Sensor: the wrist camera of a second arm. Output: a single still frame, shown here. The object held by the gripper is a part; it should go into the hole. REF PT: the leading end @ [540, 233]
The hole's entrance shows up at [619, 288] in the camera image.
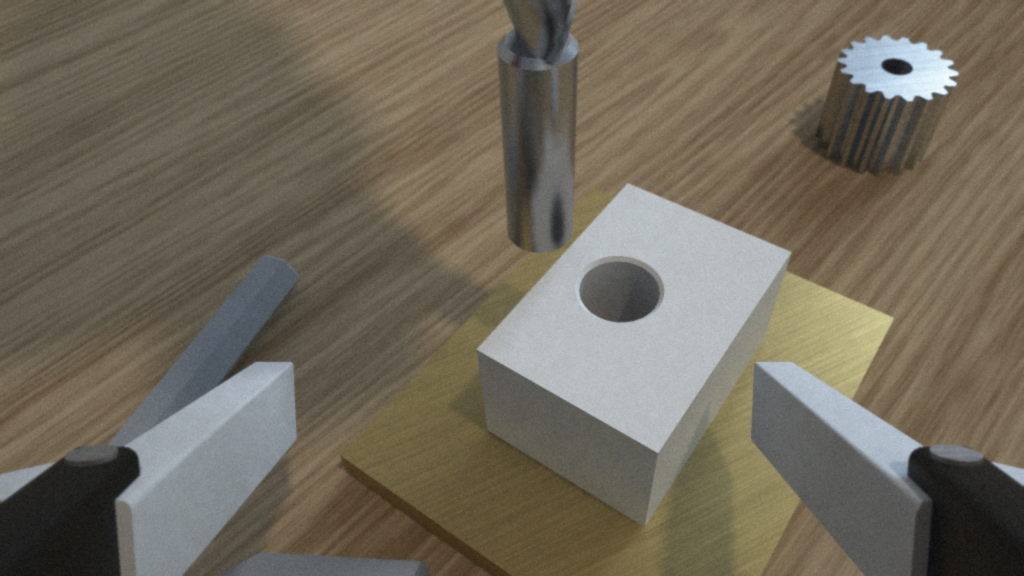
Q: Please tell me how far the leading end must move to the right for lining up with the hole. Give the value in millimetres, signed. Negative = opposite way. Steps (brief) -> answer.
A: Leading end at [540, 233], hole at [619, 288]
Gap along the axis ≈ 3.0 mm
Pushed straight in, it lands at [540, 244]
Its miss has a component of 79.9 px to the left
Scale that way ≈ 5.49 px/mm
Offset = 79.9 / 5.49 = 14.6 mm
Final answer: 14.6
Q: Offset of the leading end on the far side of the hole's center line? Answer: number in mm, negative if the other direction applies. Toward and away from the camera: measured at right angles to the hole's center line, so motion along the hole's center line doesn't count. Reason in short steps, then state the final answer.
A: Leading end at [540, 233], hole at [619, 288]
Gap along the axis ≈ 3.0 mm
Pushed straight in, it lands at [540, 244]
Its miss has a component of 42.0 px further from the camera
Scale that way ≈ 4.05 px/mm
Offset = 42.0 / 4.05 = 10.4 mm
Final answer: 10.4
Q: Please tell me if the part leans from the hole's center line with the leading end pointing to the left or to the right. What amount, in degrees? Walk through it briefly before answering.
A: Leading end at [540, 233]
30 mm back along its center line: [538, 97]
If it were straight, that would be at [535, 98]
The difference has a component of 2.6 px to the right
At about 6.39 px/mm, that's 2.6 / 6.39 = 0.4 mm
Its top leans asin(0.4 / 30) = 1° that way, so its leading end points to the left
Final answer: left, 1°
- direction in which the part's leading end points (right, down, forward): [0.02, 0.66, 0.75]
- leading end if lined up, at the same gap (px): [620, 277]
